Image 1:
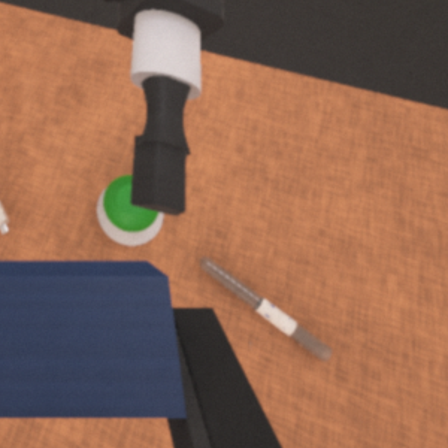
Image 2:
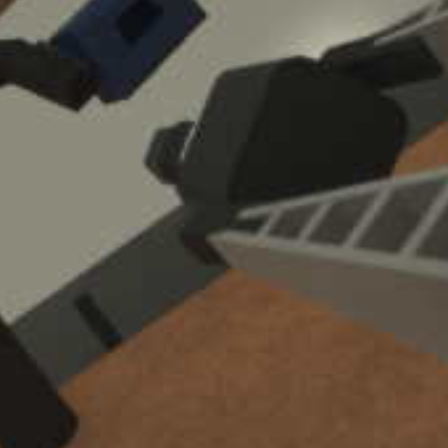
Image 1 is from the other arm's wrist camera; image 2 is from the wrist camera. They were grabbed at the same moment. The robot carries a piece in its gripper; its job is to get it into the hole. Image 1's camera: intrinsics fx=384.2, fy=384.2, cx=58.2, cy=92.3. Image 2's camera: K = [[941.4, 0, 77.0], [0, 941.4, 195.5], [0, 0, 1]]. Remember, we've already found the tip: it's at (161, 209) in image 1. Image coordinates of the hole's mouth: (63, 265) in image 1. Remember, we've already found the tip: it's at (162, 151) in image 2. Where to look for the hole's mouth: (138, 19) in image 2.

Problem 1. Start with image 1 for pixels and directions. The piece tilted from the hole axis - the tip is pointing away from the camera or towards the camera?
Away
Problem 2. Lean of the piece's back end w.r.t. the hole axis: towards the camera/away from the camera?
Towards
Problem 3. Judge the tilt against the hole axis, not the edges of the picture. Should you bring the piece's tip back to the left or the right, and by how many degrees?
The right, 9°
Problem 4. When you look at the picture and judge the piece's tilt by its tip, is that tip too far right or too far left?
The tip is too far left.
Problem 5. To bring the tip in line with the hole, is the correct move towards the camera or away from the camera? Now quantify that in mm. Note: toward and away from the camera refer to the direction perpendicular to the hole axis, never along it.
29.0 mm towards
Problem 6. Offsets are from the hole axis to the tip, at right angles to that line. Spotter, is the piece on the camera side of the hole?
No
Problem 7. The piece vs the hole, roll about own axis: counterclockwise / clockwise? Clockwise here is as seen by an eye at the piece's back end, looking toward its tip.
Counterclockwise
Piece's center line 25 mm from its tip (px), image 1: (164, 121)
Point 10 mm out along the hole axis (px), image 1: (63, 210)
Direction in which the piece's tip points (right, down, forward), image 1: [-0.15, 0.89, -0.44]
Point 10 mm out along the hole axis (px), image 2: (154, 12)
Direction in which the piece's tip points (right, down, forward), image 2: [-0.21, -0.06, 0.98]
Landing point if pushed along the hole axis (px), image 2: (136, 154)
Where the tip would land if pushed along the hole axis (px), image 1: (170, 276)
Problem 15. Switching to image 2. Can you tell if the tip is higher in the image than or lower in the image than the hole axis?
Lower
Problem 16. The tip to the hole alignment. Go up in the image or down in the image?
Up
